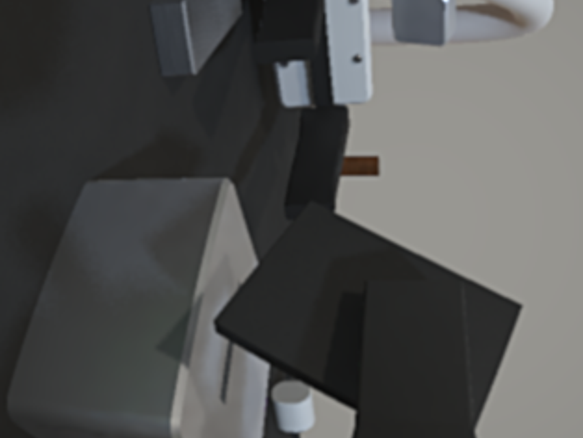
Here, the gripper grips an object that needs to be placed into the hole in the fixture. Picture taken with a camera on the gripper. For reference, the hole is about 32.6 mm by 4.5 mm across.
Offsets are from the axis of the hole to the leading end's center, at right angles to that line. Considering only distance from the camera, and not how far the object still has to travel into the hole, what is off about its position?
It is too close to the camera
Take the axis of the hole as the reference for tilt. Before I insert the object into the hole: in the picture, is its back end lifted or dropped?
Dropped
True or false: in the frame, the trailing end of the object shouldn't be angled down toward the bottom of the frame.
True
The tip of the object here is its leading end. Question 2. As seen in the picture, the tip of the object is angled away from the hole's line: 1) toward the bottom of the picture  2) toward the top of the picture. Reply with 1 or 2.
2
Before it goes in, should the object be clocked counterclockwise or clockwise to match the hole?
counterclockwise
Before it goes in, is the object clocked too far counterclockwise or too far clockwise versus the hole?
clockwise
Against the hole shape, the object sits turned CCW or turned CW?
CW
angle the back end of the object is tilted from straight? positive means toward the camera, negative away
+5°
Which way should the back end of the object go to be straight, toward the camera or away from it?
Away from the camera, by 5°.
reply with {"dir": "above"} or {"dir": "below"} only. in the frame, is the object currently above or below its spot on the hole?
{"dir": "above"}
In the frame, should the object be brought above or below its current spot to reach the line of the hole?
Below
